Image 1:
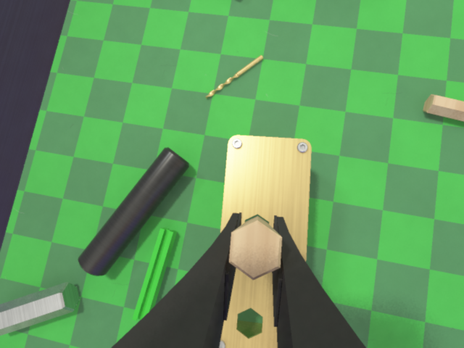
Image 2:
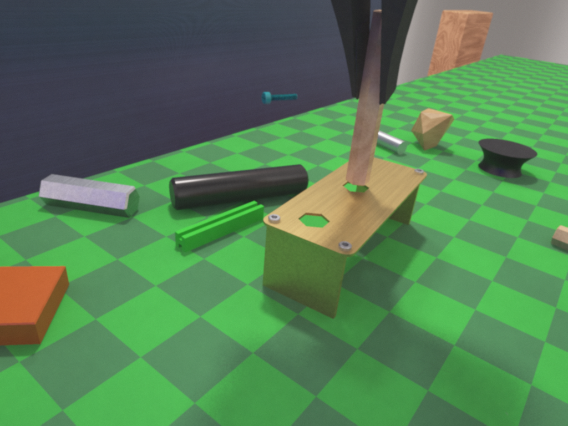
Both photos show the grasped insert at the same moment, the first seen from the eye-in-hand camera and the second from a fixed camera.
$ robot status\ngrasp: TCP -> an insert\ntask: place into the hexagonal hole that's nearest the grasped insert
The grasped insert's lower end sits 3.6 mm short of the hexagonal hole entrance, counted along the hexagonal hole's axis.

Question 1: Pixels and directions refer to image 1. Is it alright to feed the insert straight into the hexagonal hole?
Yes. It's lined up and straight, so slide it straight in.
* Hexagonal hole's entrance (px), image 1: [256, 228]
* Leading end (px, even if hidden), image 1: [256, 228]
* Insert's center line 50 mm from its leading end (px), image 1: [256, 235]
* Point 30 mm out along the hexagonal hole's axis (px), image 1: [256, 231]
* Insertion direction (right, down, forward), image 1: [0.09, 0.14, 0.99]
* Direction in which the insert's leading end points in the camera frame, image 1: [0.09, 0.14, 0.99]
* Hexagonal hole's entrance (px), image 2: [355, 186]
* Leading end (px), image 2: [357, 181]
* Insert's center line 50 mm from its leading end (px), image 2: [372, 98]
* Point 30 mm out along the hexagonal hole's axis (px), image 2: [364, 139]
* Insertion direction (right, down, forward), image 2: [-0.08, 0.87, 0.48]
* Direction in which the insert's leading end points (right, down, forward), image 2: [-0.08, 0.87, 0.48]
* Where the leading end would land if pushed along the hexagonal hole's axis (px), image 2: [356, 186]
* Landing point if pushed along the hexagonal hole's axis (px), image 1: [256, 228]
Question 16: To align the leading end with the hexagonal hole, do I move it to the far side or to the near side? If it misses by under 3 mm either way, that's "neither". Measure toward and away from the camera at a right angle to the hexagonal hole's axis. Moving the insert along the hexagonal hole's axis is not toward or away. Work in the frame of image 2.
neither
